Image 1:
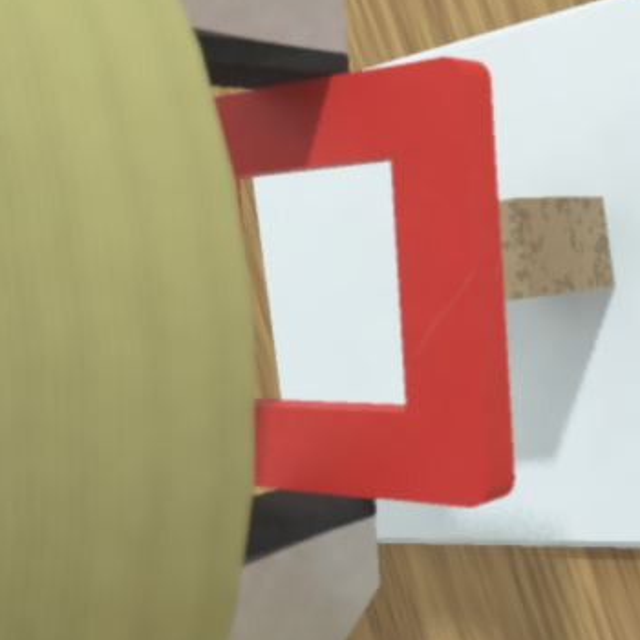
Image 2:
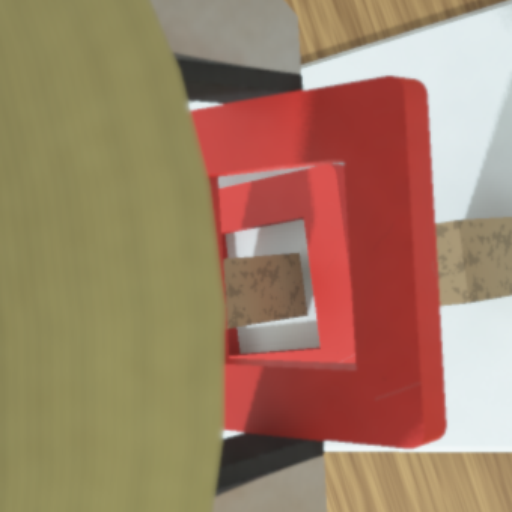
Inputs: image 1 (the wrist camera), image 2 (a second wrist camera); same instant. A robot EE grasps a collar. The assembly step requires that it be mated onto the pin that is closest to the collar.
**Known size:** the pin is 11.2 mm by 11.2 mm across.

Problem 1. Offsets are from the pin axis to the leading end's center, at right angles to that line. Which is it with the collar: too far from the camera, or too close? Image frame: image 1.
Too close to the camera, 0.7 mm.
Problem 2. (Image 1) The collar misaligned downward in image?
Yes
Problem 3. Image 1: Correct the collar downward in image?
No
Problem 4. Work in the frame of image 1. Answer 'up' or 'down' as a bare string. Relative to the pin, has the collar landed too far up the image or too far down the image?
down
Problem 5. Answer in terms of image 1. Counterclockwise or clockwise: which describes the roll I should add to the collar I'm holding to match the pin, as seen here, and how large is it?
Counterclockwise, 5°.
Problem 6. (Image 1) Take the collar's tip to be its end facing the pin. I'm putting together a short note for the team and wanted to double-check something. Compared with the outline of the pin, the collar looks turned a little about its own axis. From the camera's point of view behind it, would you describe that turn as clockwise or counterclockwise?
Clockwise
